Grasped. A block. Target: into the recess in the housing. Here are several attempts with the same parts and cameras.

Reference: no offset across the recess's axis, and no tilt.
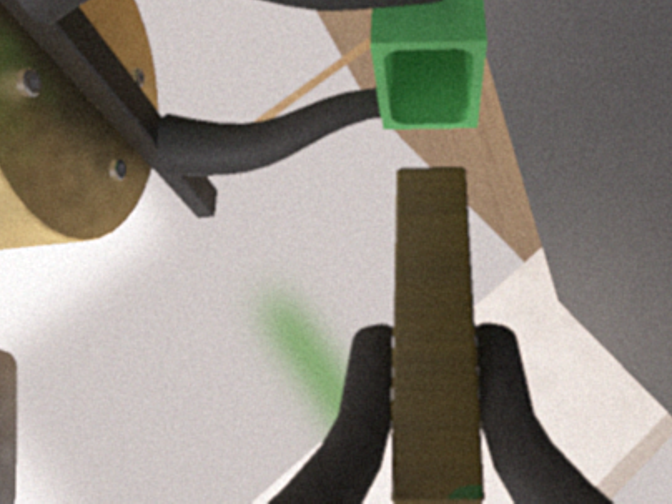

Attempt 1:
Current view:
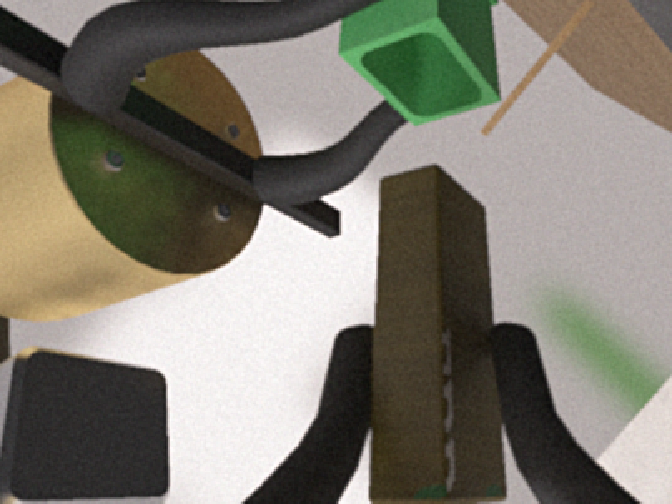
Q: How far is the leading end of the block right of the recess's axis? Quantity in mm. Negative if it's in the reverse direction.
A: +1.6
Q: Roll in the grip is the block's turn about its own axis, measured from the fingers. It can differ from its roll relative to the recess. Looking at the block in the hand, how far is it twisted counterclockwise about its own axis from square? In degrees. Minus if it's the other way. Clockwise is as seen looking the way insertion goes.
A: +26.9
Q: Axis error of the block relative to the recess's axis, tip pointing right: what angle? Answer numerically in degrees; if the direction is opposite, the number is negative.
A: 0.0
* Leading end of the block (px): (434, 191)
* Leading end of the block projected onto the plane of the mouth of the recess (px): (432, 83)

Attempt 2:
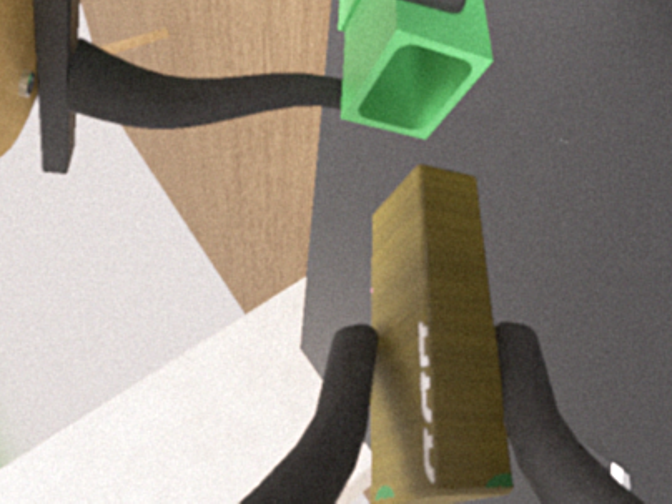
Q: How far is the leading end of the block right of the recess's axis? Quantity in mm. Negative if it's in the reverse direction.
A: +0.8
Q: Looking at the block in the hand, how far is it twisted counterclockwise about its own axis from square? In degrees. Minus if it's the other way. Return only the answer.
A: -27.7
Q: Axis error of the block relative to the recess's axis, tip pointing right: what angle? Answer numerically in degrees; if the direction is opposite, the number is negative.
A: 0.0
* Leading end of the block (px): (422, 195)
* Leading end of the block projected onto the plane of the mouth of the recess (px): (416, 87)

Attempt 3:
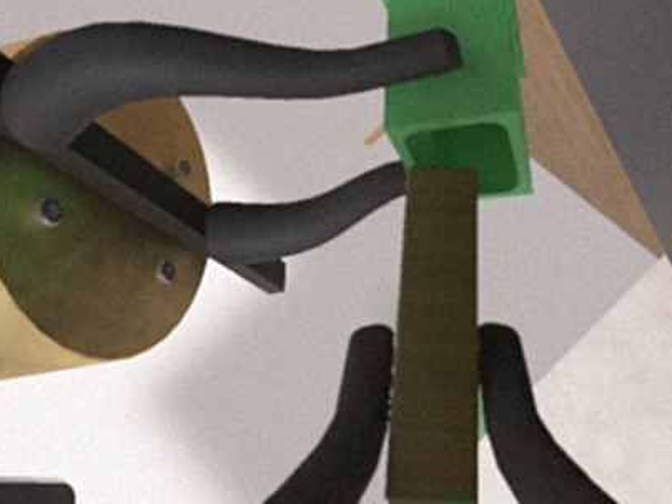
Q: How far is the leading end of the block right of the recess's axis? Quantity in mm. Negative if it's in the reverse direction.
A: -4.6
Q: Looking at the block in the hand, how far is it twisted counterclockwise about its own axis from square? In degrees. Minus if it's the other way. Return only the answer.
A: 0.0
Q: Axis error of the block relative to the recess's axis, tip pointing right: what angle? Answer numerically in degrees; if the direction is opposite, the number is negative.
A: +3.3
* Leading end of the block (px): (442, 191)
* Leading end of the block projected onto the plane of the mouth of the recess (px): (441, 177)

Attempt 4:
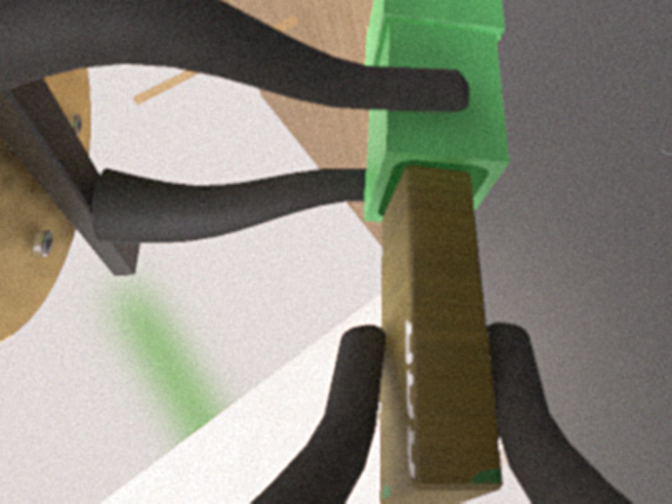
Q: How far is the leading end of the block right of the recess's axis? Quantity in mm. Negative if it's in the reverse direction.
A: -1.1
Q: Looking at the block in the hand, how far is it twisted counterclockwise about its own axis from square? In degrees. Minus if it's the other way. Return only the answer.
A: -16.8
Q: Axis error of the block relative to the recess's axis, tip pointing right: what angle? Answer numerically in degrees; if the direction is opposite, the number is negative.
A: -1.6
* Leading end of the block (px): (423, 196)
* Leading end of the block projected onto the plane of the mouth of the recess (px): (423, 190)

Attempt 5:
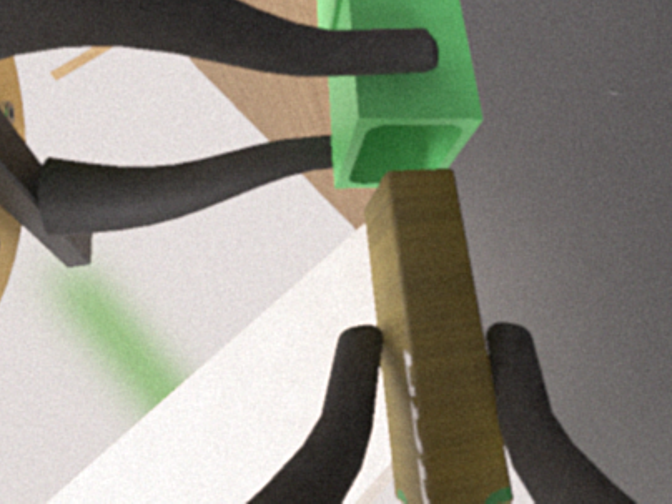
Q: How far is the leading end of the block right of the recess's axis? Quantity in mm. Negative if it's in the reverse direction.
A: 0.0
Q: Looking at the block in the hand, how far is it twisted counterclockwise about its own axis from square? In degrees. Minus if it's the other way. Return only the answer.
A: -16.4
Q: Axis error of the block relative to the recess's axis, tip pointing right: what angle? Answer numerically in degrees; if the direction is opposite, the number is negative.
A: -1.3
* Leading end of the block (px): (405, 188)
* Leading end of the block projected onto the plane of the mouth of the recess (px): (401, 150)

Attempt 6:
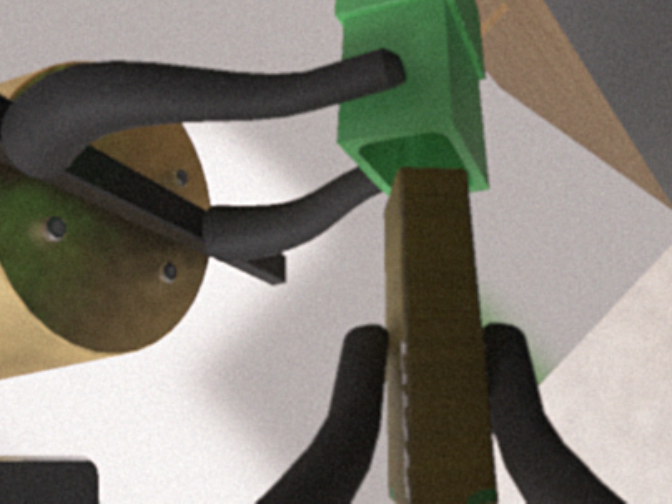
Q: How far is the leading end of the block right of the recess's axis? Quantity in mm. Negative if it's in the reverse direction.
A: +0.4
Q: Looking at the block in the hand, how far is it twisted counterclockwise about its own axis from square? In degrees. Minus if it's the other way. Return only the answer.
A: -11.5
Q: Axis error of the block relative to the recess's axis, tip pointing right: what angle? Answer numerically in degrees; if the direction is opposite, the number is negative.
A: -1.2
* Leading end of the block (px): (422, 189)
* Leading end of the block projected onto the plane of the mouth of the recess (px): (421, 155)

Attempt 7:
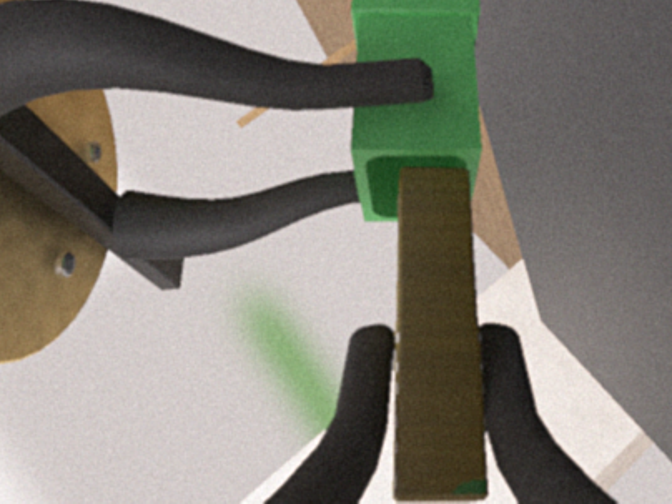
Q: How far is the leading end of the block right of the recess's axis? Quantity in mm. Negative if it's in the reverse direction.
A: +2.8
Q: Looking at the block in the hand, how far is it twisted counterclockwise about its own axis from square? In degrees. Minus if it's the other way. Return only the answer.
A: -4.6
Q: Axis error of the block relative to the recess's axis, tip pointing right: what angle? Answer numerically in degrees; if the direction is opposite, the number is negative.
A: +0.2
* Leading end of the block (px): (431, 193)
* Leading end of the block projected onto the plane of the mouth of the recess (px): (431, 190)
